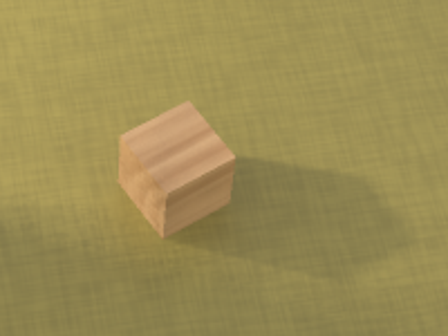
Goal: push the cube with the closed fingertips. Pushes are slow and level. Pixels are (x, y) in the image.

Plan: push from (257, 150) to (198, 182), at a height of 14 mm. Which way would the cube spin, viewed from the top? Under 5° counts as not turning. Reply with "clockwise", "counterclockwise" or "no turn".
clockwise
